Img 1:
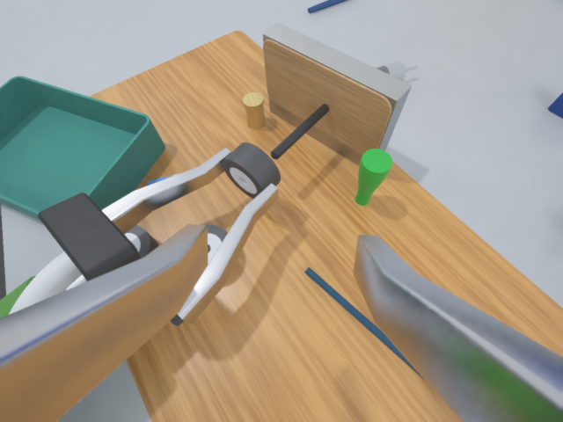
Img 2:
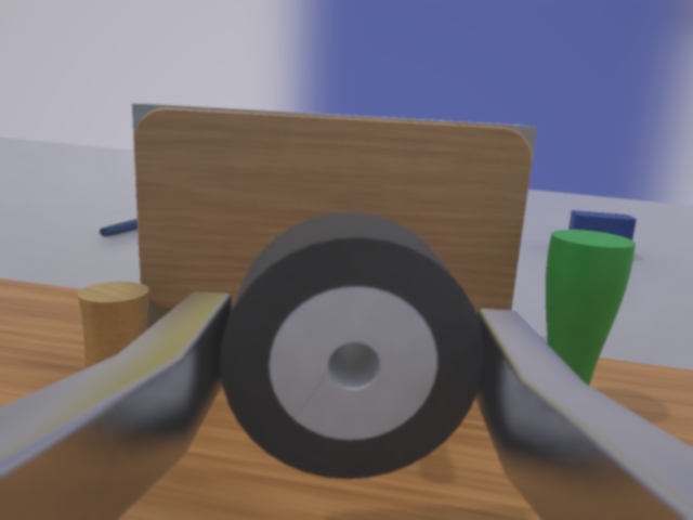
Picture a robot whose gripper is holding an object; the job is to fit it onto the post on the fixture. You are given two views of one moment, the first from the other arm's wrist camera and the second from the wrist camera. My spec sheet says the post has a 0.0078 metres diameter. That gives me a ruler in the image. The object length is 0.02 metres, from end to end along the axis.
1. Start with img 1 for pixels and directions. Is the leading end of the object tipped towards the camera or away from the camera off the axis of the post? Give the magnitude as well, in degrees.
1° away
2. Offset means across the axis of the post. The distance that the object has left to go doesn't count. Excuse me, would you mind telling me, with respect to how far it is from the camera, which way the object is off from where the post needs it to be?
Too far from the camera
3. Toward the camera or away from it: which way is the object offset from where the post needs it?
Away
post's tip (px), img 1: x=272, y=156
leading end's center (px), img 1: x=260, y=163
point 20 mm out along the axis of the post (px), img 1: x=254, y=173
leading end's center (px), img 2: x=347, y=319
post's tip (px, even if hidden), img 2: x=366, y=296
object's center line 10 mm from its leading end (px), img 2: x=350, y=341
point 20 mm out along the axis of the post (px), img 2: x=371, y=333
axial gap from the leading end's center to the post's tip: 10 mm
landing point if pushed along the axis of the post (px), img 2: x=346, y=301
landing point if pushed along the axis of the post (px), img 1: x=269, y=155
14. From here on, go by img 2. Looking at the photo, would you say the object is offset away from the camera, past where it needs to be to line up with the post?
Yes
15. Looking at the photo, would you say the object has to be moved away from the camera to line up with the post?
No
